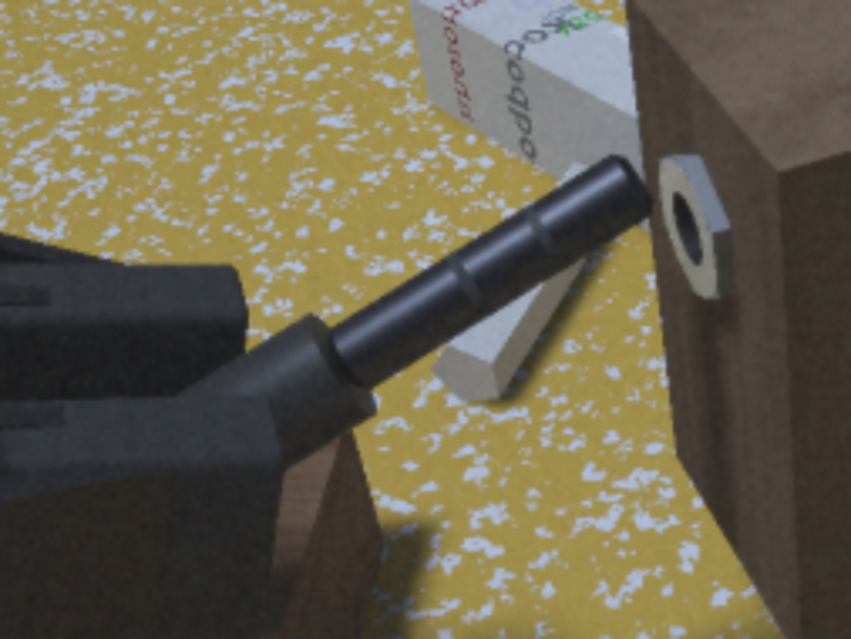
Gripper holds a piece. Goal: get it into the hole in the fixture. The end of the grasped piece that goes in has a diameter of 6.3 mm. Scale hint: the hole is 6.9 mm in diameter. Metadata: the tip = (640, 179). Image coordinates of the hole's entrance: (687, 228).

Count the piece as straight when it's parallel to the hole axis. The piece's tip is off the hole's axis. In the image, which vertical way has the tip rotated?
Up

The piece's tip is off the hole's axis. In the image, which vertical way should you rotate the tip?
Down

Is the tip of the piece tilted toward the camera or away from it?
toward

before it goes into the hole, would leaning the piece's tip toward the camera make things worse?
yes

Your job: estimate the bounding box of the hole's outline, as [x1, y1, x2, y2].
[672, 191, 703, 266]

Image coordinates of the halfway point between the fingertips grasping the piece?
(249, 434)

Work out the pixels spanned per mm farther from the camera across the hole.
3.0

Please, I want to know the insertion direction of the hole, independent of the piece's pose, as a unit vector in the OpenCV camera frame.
[0.91, -0.29, 0.30]

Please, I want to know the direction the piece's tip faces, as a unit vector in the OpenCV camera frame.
[0.85, -0.53, 0.04]

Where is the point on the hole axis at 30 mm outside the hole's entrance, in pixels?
(351, 330)

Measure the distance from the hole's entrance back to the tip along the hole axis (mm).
3.2

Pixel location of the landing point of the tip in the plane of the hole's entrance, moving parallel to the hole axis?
(674, 169)
